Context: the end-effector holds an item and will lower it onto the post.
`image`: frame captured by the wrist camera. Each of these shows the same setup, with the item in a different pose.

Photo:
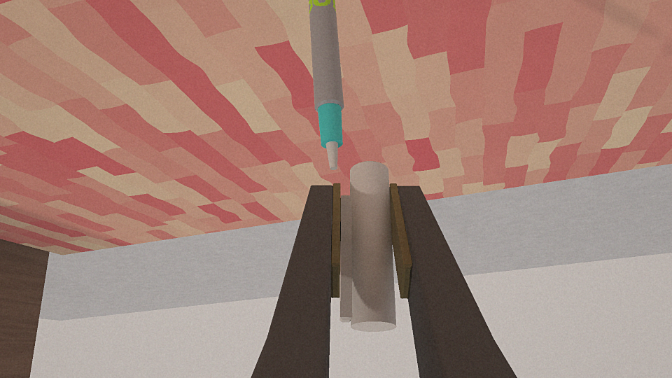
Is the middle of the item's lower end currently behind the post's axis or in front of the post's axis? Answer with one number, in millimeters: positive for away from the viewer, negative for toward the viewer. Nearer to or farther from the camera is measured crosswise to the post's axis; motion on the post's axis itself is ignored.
1.2
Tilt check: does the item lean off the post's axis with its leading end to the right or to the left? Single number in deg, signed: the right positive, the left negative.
4
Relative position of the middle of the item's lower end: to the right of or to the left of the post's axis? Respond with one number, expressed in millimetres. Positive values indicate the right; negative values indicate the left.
8.6

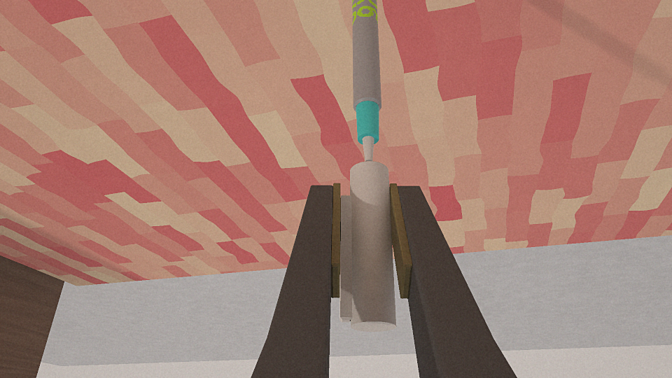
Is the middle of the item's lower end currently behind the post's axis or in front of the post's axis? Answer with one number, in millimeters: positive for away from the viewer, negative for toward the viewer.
0.0
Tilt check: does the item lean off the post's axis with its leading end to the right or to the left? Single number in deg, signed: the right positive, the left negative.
0
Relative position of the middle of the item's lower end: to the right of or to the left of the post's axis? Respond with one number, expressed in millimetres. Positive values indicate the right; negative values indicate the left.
0.0

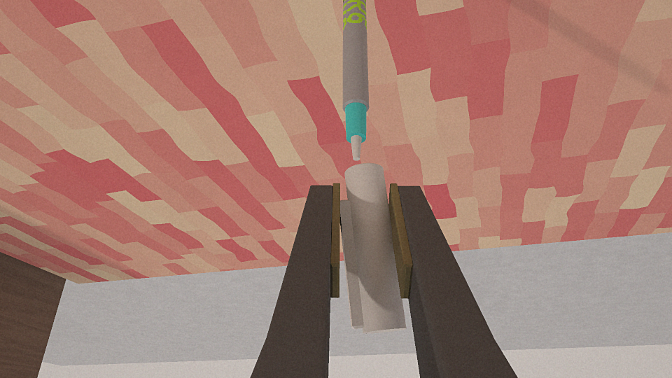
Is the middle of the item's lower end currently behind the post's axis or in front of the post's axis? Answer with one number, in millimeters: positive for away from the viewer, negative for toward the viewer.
-7.9
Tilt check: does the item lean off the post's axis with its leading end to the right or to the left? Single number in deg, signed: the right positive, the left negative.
-6
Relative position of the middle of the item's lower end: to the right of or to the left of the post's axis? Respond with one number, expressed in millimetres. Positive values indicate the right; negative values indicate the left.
1.8

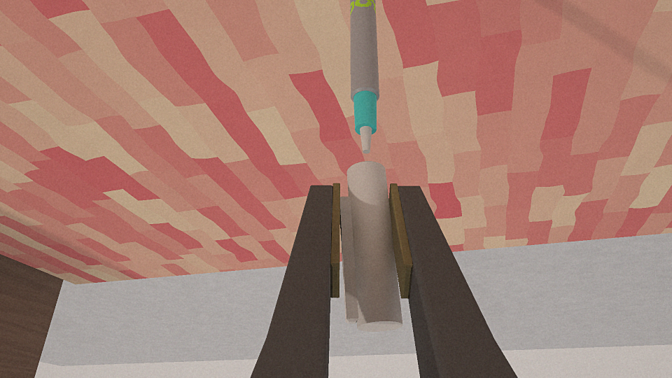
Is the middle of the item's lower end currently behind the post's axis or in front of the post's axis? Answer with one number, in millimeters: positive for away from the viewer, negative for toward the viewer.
2.4
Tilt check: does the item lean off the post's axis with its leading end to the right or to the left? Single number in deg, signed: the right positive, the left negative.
-3
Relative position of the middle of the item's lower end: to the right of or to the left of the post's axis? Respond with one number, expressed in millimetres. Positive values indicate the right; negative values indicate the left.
-0.2

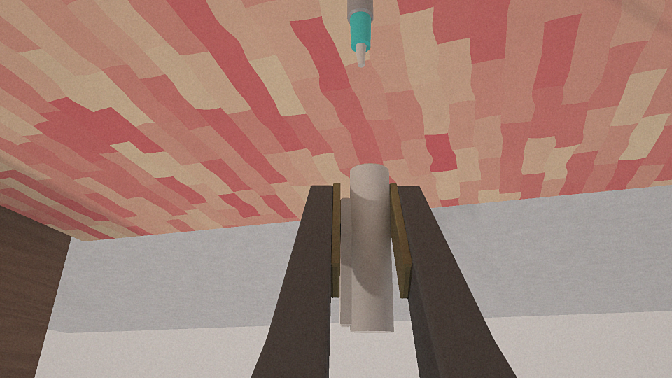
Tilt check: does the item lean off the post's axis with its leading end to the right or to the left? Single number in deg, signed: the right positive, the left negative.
0
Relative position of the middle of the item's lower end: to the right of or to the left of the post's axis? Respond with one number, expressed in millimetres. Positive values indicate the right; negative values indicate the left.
1.5

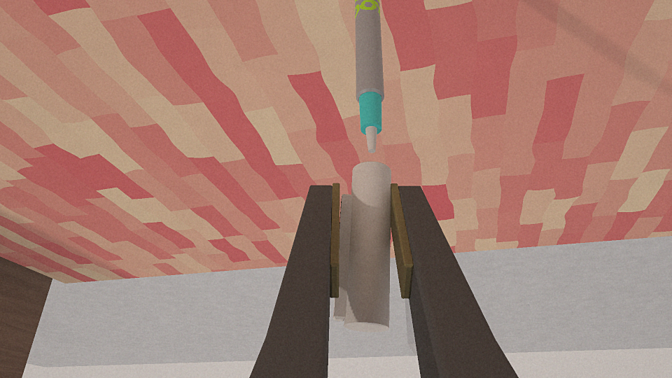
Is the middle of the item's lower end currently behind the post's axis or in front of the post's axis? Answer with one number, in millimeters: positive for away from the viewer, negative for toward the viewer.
-0.1
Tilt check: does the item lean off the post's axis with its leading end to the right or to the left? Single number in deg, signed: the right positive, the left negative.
3
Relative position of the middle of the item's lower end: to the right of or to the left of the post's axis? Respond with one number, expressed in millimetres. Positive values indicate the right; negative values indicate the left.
-0.2

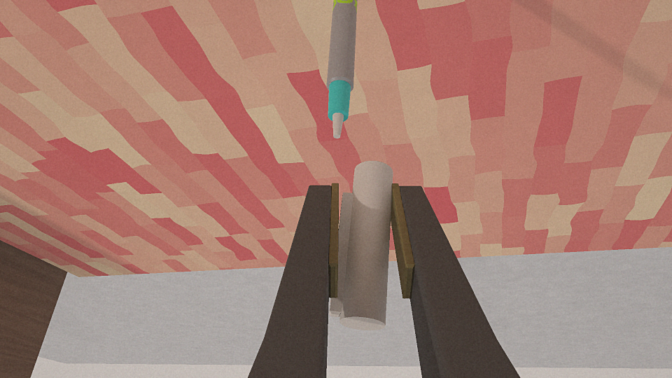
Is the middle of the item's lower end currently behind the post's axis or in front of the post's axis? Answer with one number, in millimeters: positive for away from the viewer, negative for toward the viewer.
-1.0
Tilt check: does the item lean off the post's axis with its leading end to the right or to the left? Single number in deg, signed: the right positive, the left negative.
3
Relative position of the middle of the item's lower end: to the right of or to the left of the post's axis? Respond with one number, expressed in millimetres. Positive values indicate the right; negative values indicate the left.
9.7

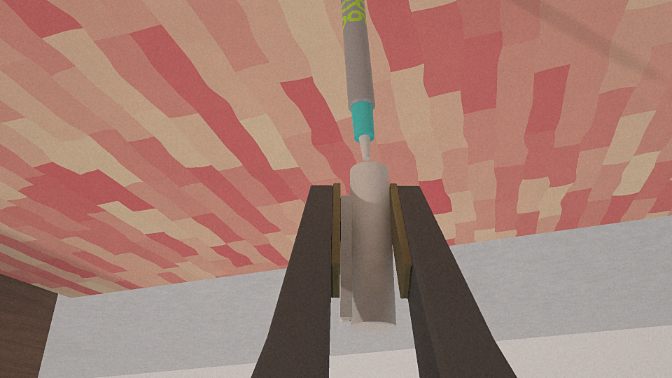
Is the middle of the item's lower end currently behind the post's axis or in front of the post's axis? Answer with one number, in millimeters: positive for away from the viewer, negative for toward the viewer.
-5.3
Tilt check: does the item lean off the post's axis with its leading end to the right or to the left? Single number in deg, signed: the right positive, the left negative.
3
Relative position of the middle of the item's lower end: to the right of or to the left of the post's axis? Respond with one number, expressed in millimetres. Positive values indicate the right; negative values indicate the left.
0.4
